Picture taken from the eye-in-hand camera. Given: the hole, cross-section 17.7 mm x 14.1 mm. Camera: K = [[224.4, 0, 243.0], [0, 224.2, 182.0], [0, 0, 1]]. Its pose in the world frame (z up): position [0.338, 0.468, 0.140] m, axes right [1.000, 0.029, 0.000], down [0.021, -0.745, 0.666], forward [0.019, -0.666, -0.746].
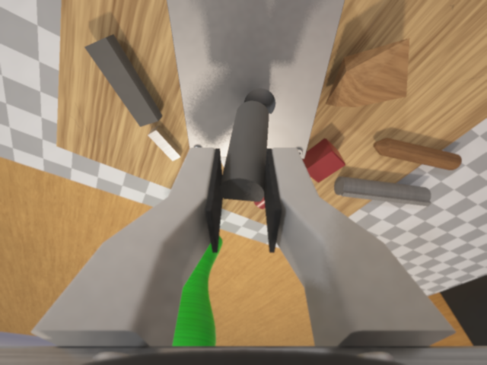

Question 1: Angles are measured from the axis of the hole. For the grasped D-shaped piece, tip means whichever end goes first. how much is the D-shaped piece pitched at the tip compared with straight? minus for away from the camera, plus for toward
+8°
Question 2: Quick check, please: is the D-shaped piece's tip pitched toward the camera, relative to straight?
Yes
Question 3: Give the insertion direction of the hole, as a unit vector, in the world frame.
[0.00, 0.00, -1.00]
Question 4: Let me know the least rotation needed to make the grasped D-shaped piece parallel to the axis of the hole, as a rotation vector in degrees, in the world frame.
[-9, 6, 0]
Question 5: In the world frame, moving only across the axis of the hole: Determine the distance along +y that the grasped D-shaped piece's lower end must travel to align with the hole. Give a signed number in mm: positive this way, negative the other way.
0.5
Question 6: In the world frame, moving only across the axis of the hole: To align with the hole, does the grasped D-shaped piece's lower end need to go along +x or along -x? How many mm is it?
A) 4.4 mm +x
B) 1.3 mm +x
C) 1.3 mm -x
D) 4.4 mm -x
A
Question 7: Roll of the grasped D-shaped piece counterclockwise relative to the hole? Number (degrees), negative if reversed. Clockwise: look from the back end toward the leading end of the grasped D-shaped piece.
2
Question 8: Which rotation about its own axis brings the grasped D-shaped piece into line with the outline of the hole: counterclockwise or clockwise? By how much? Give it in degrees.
Clockwise, 2 degrees
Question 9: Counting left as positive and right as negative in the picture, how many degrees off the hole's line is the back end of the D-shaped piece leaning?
7°
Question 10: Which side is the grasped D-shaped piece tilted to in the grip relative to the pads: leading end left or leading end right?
Right
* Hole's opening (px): (259, 104)
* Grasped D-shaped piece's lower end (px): (252, 115)
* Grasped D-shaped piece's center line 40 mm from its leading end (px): (244, 174)
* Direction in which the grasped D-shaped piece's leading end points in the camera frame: [0.11, -0.77, 0.63]
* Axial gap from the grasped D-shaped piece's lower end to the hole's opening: 13.4 mm
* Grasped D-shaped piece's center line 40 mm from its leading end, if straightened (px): (255, 162)
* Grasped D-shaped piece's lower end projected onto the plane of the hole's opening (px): (251, 105)
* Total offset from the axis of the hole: 4.4 mm
